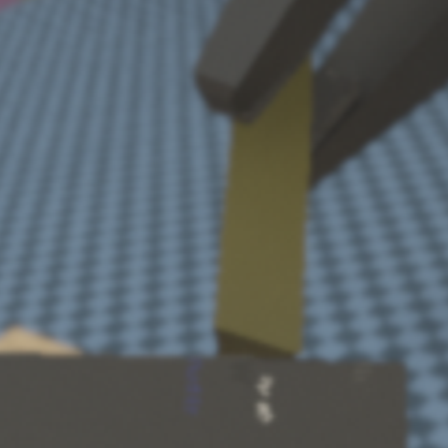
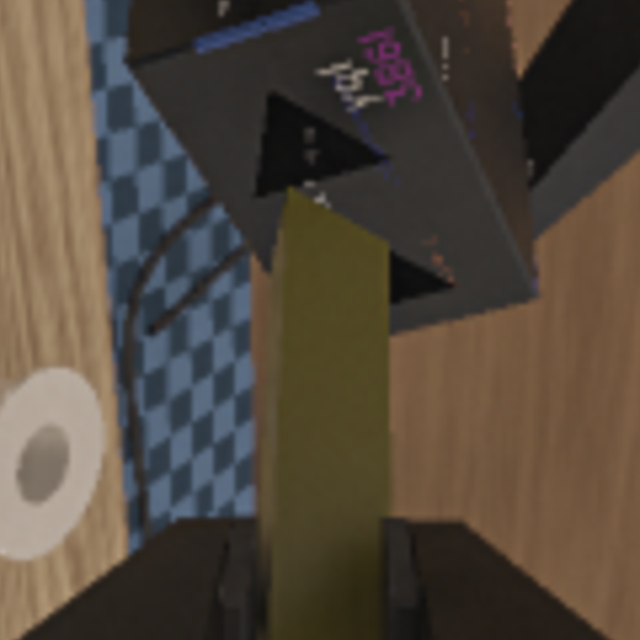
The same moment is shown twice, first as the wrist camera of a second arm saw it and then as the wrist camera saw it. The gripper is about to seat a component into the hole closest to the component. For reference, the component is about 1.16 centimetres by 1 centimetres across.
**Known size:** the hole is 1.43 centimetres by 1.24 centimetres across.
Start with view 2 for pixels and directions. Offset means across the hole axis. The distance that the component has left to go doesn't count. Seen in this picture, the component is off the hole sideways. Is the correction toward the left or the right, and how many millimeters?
Toward the left, 1 mm

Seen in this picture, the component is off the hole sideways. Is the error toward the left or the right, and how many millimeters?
Toward the right, 1 mm

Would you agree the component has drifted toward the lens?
No

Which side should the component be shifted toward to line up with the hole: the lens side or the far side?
the lens side
